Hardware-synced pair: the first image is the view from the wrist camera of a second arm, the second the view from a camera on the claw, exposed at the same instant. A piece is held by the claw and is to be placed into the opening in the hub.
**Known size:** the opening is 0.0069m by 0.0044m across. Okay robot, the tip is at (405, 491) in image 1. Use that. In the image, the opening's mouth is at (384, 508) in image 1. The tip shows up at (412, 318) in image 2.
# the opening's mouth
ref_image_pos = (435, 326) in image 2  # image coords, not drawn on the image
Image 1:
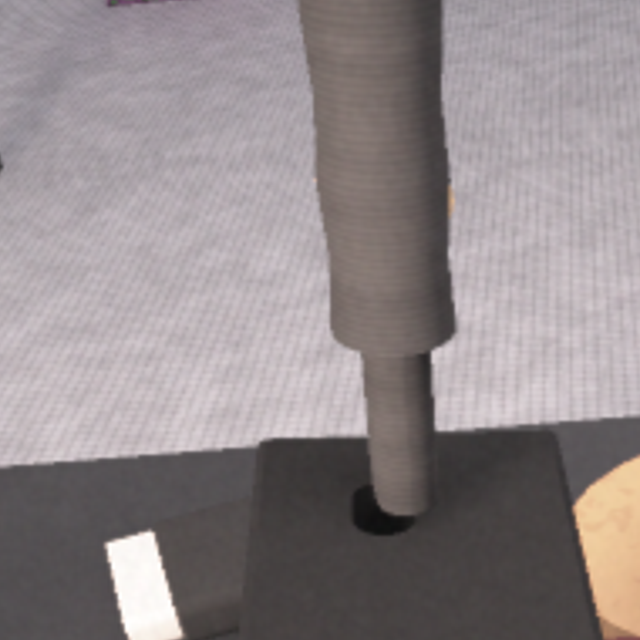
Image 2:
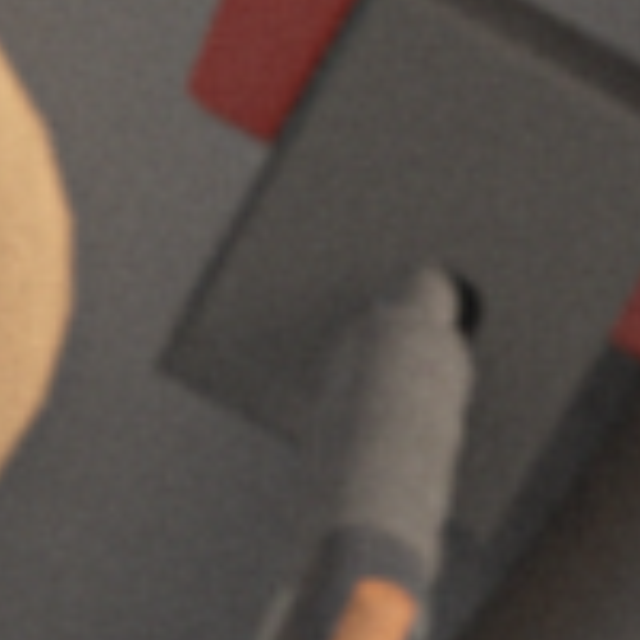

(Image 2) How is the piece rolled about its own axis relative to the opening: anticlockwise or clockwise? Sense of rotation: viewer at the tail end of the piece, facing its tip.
Anticlockwise

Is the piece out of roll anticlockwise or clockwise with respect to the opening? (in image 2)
Anticlockwise

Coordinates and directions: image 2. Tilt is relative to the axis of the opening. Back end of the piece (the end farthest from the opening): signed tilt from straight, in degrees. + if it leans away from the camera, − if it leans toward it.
2°

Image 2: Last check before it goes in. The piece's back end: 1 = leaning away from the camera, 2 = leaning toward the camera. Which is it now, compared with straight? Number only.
1
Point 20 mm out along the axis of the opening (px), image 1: (365, 217)
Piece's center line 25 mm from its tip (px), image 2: (379, 457)
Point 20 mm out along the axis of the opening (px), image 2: (413, 422)
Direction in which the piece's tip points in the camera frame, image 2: [-0.05, -0.34, 0.94]
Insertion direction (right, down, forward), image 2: [-0.05, -0.30, 0.95]
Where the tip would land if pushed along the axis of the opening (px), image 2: (413, 312)
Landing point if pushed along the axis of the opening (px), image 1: (406, 507)

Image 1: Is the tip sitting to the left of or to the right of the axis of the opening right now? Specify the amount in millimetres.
1.5 mm right

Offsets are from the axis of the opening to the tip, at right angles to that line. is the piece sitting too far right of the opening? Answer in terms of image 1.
yes
